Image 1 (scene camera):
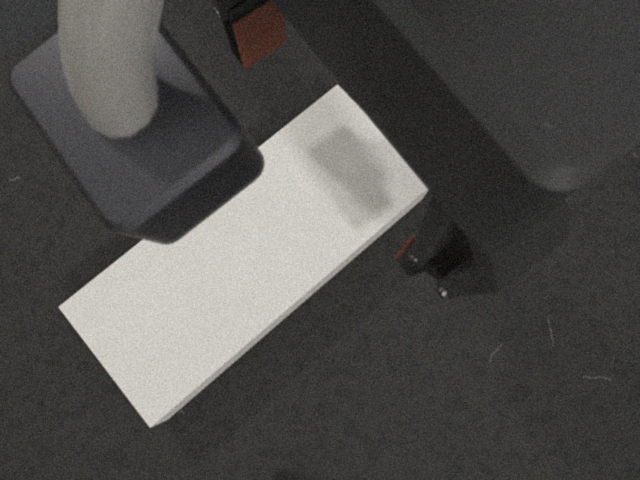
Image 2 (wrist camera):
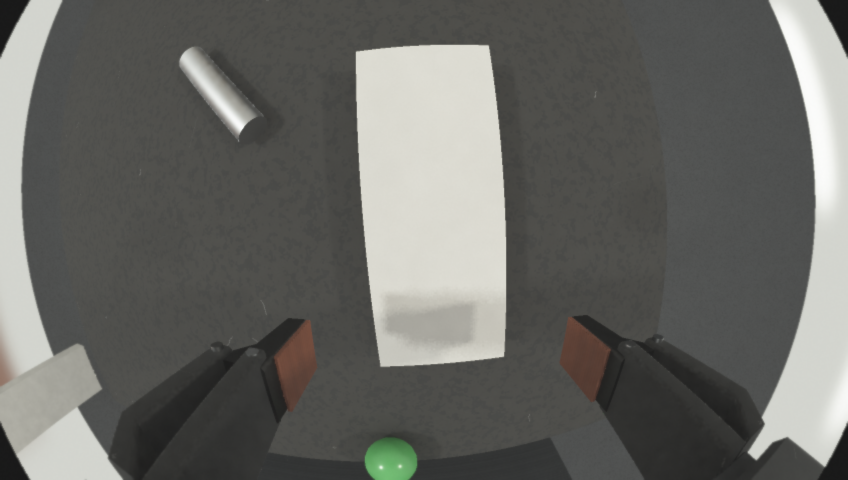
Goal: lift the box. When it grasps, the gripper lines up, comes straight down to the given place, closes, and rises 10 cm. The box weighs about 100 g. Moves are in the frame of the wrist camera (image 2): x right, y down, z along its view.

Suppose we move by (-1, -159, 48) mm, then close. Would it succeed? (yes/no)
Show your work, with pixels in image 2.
Open fingertips: (351, 64) and (516, 68)
Their height above the table: 6 mm
Way in: clear.
The fingers overlap it by 23 mm from their tips.
Width at the pads: 76 mm
Once gripped, the pads press on it head-on.
Weight: about 100 g
Center of mass: (433, 205), 91 mm horizontally from the middle of where it's gripped
The pads can hold that.
Answer: yes

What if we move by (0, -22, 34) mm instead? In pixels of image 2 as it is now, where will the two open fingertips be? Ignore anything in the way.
(335, 282) and (538, 282)

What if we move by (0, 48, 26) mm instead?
(340, 406) and (533, 402)

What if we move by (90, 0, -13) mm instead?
(537, 356) and (702, 322)

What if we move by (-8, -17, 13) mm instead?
(304, 299) and (538, 299)
